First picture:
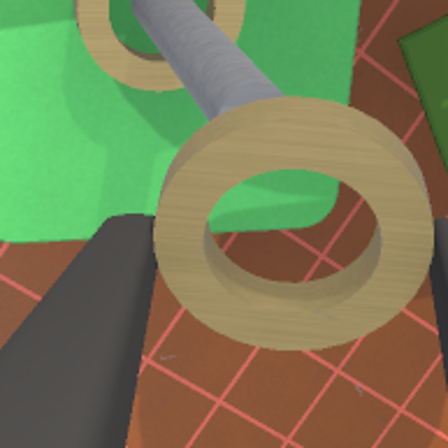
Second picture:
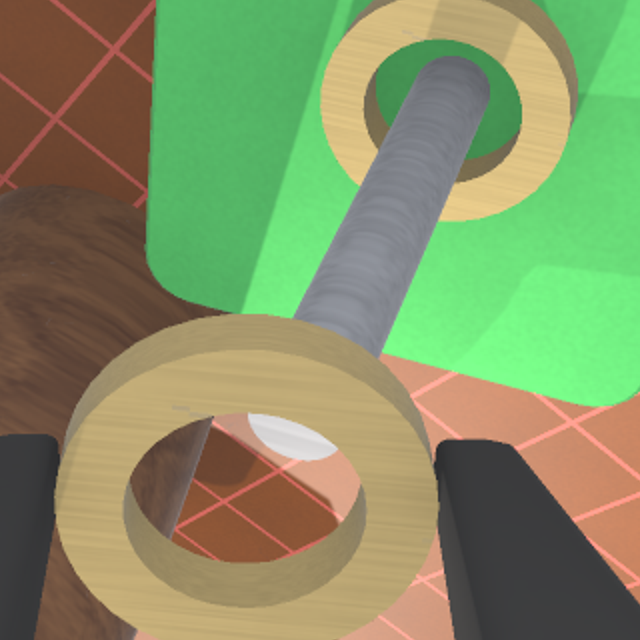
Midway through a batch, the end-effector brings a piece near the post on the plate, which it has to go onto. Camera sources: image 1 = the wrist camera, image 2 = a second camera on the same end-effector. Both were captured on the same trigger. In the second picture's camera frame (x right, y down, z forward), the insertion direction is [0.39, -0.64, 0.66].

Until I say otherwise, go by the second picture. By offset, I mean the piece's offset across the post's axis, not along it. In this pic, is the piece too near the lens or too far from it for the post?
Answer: Too near
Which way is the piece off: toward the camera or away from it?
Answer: Toward the camera, 4.7 mm.
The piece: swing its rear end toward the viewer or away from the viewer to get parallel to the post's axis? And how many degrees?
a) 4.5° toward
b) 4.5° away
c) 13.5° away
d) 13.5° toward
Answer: c
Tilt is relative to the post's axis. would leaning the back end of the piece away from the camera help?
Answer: yes
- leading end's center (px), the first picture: (292,215)
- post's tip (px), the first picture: (254,119)
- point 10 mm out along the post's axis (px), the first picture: (285,156)
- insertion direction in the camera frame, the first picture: [-0.21, -0.43, 0.88]
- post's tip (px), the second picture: (295,421)
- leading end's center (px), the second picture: (244,472)
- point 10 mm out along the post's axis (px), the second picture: (252,513)
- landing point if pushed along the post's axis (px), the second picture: (296,367)
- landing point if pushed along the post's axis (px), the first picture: (256,167)
